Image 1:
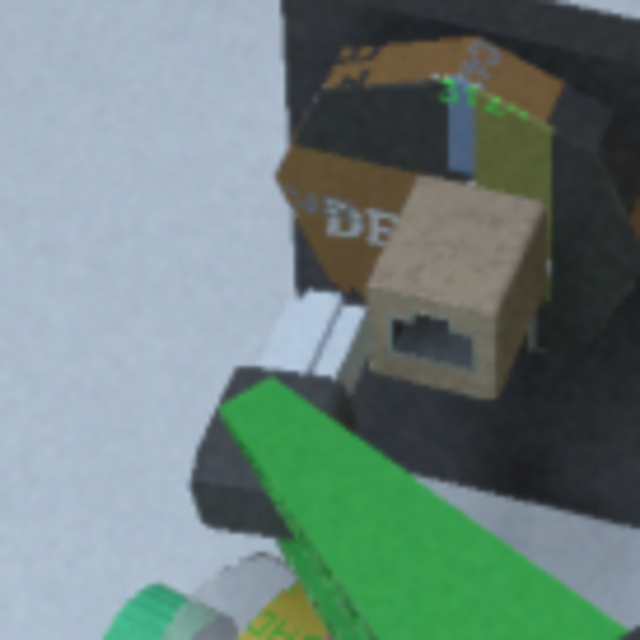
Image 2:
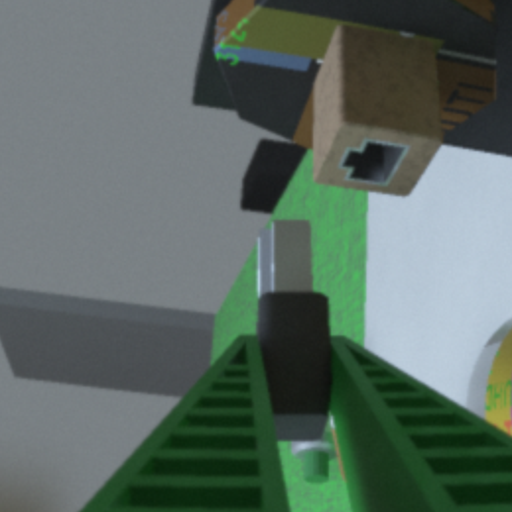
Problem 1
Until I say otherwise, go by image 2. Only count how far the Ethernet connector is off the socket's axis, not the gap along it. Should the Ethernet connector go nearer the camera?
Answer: Yes
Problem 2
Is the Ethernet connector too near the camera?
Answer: No
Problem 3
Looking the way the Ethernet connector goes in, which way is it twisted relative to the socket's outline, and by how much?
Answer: Counterclockwise, 9.1°
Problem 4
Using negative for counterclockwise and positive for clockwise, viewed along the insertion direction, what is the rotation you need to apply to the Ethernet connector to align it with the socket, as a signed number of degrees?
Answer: +9.1°
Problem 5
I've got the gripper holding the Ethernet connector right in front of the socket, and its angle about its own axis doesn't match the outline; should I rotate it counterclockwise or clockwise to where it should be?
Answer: Rotate it 9.1° clockwise.
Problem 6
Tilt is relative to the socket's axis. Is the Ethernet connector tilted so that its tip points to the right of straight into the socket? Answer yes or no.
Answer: no
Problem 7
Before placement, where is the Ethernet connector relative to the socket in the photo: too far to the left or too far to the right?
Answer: It's too far to the left.
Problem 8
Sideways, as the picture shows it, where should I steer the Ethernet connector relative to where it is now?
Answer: Further right
